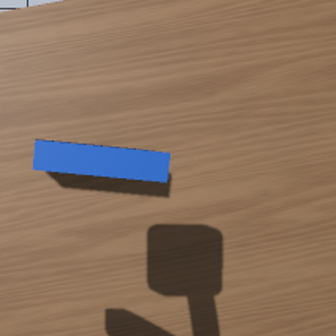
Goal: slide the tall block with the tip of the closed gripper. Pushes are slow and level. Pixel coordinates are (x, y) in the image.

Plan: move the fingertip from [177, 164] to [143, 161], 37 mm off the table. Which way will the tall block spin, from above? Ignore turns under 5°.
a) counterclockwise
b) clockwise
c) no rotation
c
